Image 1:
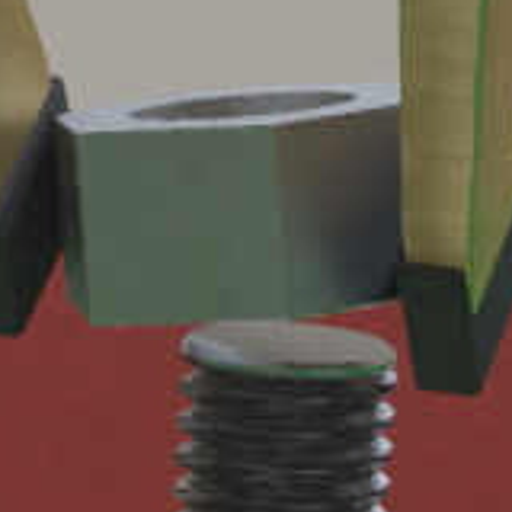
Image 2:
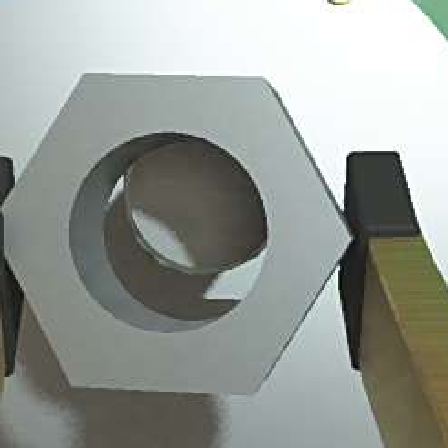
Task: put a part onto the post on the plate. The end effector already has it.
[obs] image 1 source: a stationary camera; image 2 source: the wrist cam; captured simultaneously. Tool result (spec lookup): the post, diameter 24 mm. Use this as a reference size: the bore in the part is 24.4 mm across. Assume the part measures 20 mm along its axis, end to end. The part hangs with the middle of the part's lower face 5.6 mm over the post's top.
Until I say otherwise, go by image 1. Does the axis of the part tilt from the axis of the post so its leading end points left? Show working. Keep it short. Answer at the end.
Leading end at (257, 296)
20 mm back along its center line: (242, 109)
If it were straight, that would be at (269, 110)
The difference has a component of 26.9 px left
At about 9.46 px/mm, that's 26.9 / 9.46 = 2.8 mm
Its rear end leans asin(2.8 / 20) = 8° that way, so its leading end points right
Answer: No
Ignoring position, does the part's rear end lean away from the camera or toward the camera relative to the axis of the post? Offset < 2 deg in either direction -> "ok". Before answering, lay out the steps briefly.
If it were straight, the part would be seen about 79° from end-on
It's seen about 82° from end-on
Its rear end leans 82 - 79 = 3° away from the camera, so its leading end points toward the camera
Answer: Away
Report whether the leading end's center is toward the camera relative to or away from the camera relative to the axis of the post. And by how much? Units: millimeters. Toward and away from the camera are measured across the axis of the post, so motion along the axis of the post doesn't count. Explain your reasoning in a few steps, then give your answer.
Leading end at (257, 296), post at (289, 341)
Gap along the axis ≈ 5.6 mm
Pushed straight on, it lands at (254, 347)
Its miss has a component of 8.2 px toward the camera
Scale that way ≈ 1.84 px/mm
Offset = 8.2 / 1.84 = 4.5 mm
Answer: Toward, 4.5 mm
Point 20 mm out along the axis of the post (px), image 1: (301, 158)
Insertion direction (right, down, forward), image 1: [-0.05, 0.98, 0.19]
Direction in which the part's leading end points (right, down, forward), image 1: [0.09, 0.99, 0.12]
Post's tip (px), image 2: (206, 191)
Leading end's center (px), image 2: (191, 230)
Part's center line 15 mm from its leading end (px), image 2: (174, 231)
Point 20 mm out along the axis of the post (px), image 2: (209, 189)
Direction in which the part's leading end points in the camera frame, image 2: [0.14, 0.04, 0.99]
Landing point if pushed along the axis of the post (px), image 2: (191, 229)
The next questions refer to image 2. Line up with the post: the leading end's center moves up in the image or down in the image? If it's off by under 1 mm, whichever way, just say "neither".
Up
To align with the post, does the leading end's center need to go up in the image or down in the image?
Up
